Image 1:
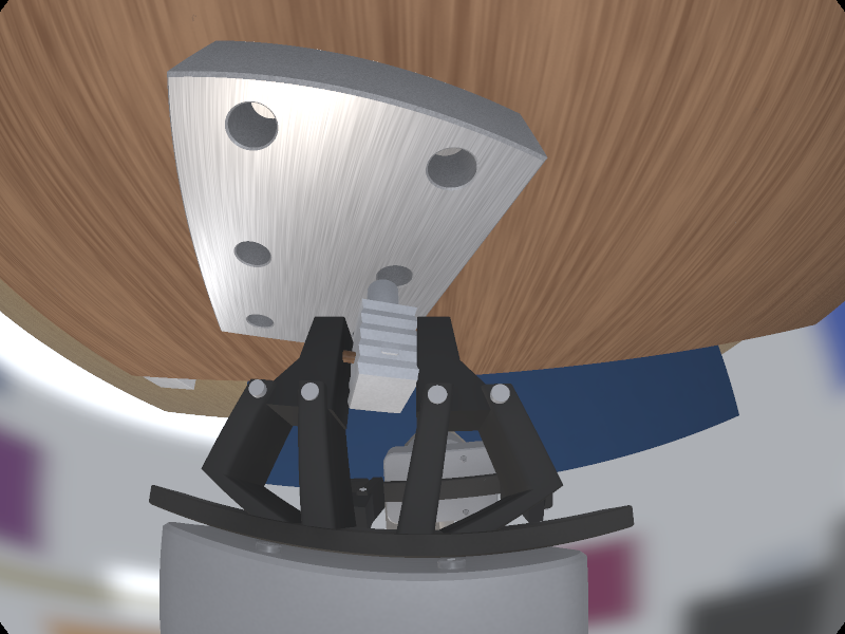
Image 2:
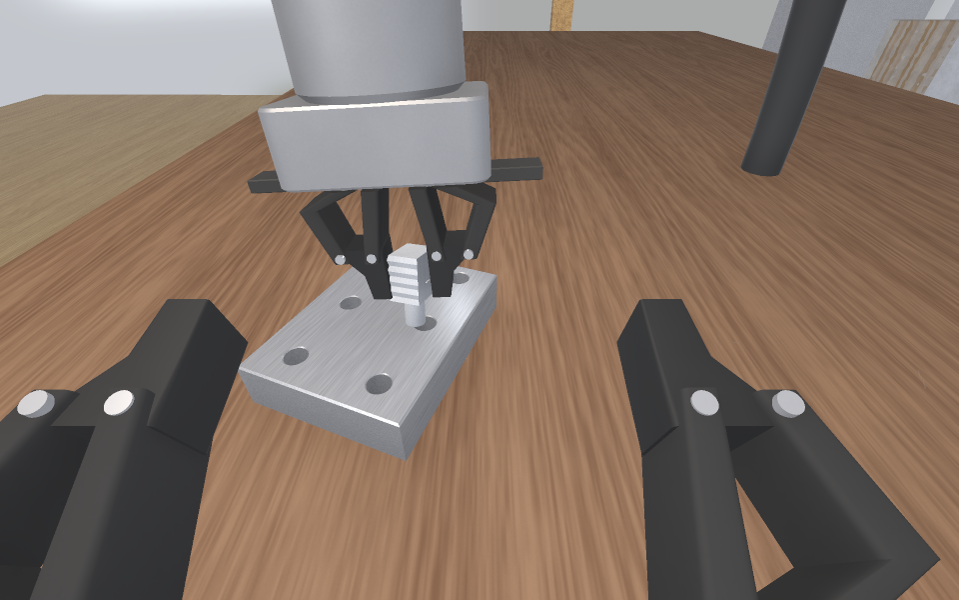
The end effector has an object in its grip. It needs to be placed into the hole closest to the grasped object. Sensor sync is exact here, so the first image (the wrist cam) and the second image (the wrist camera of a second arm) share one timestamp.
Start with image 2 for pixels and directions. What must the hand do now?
Swing the object's tail end 3° left and 12° closer to the camera, pivoting on its tip. Move the object 5.0 mm right and 2.1 mm farther from the camera. Then slide it straight in.
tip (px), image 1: (382, 290)
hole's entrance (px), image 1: (395, 277)
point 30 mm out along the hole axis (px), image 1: (396, 358)
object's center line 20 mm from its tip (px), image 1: (382, 335)
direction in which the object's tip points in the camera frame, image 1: [-0.07, -0.74, 0.66]
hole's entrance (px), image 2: (424, 322)
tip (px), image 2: (415, 322)
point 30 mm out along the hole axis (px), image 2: (420, 278)
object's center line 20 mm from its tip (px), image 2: (413, 288)
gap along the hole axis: 3.1 mm
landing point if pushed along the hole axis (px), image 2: (416, 326)
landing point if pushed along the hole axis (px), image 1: (383, 283)
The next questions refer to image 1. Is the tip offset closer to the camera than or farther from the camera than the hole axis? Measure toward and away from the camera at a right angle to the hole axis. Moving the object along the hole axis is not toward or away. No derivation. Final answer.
farther
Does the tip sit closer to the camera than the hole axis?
no
